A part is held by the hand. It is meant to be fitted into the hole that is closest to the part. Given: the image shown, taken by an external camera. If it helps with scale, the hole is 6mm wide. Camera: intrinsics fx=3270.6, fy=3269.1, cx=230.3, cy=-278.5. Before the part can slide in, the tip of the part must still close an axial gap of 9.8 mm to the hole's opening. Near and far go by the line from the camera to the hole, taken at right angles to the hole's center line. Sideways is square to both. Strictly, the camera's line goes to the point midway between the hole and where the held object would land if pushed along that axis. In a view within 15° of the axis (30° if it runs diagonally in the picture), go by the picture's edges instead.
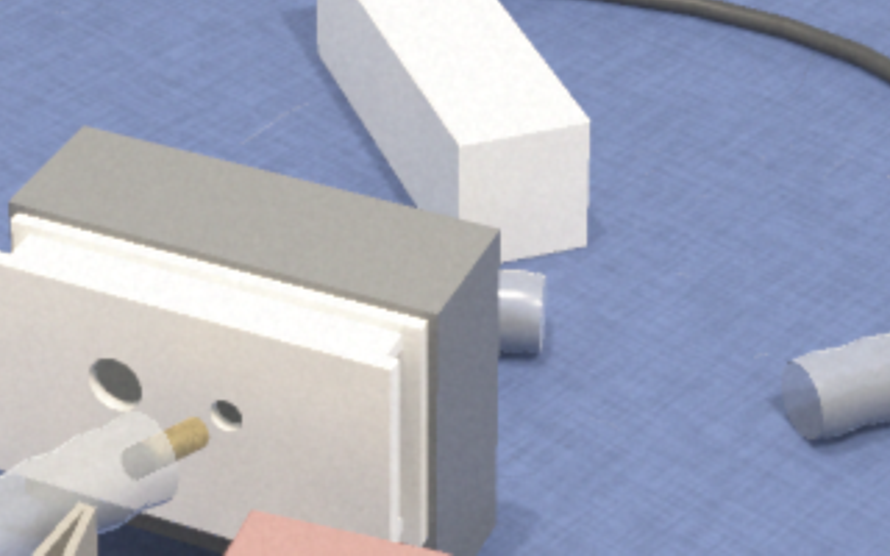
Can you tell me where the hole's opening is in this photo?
[226, 415]

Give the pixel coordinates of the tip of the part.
[198, 431]

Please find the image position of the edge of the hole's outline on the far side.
[218, 425]

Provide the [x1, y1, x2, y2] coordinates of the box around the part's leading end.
[187, 416, 209, 447]

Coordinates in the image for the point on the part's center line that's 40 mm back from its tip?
[7, 525]

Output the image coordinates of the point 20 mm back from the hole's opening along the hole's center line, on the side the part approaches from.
[170, 485]

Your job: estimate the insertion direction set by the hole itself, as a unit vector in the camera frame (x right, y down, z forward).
[0.44, -0.39, 0.81]

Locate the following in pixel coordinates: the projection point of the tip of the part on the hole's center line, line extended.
[199, 449]

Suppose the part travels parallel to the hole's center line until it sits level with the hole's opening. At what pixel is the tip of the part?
[225, 397]

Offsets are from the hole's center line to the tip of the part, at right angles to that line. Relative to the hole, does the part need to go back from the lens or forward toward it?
Back from the lens, 3.0 mm.

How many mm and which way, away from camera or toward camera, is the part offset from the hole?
3.0 mm toward the camera.
